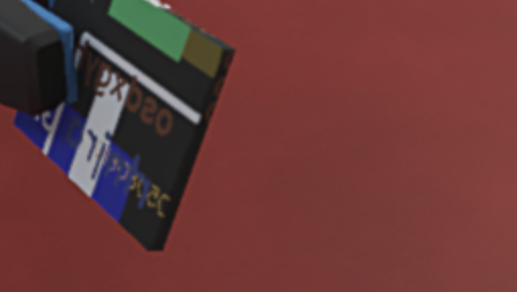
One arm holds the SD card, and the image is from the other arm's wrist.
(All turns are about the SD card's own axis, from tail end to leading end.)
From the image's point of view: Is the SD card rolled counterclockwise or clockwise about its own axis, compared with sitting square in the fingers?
Clockwise

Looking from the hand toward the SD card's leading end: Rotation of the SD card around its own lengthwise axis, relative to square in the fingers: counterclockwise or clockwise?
Counterclockwise

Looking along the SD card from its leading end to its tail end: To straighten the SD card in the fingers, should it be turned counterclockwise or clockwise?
Counterclockwise

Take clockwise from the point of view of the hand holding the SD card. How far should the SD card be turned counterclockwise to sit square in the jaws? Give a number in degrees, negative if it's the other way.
-25
